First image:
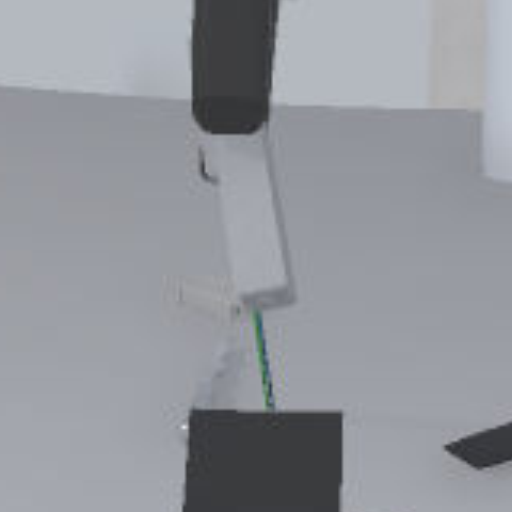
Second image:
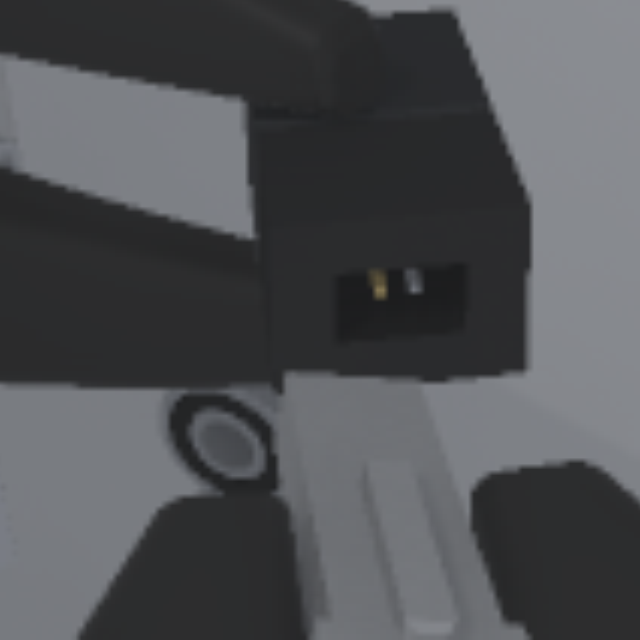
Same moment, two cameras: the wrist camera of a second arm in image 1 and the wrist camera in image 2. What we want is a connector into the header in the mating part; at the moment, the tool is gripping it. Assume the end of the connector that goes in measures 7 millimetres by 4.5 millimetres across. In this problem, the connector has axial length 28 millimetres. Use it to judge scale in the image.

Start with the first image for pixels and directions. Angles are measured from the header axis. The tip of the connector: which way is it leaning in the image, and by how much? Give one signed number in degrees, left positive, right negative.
-10°
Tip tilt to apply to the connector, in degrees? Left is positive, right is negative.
+10°
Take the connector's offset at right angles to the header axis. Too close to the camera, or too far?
Too close.
